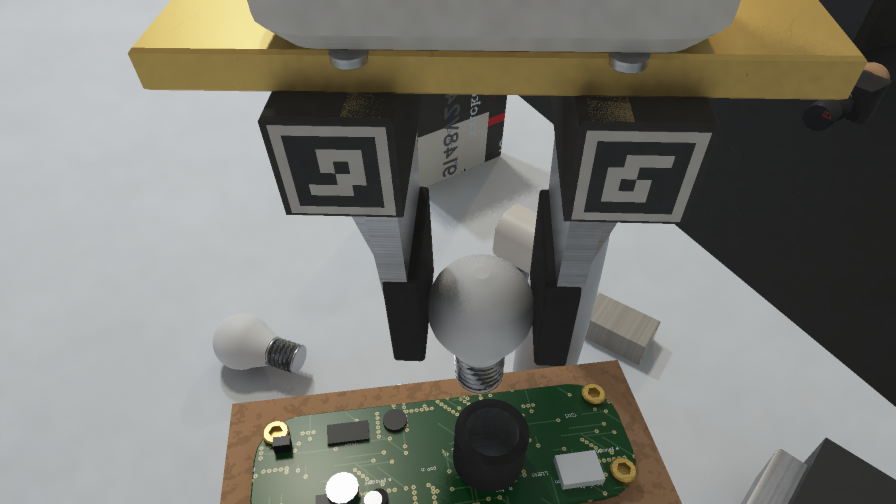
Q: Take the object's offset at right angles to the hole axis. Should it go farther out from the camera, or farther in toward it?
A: Farther in toward the camera, 7.7 mm.
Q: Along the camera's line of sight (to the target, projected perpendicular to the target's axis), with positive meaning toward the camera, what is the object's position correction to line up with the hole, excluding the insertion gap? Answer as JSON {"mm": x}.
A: {"mm": 7.7}
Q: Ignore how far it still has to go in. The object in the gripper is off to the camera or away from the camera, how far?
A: Away from the camera, 7.7 mm.
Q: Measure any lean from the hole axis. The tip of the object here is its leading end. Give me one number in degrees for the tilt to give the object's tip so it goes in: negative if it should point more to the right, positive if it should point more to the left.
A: +2.5°
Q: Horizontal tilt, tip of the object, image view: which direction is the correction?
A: Left
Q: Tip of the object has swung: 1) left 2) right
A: 2
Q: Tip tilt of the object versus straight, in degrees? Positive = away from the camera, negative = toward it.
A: +5.0°
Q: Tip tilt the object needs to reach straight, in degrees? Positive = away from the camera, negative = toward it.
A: -5.0°
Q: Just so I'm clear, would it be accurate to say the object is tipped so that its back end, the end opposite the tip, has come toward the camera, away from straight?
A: Yes
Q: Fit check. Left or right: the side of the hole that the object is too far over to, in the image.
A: Left
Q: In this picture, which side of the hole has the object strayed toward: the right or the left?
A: It has strayed toward the left.
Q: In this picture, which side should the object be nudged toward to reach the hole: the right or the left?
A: It should be nudged toward the right.
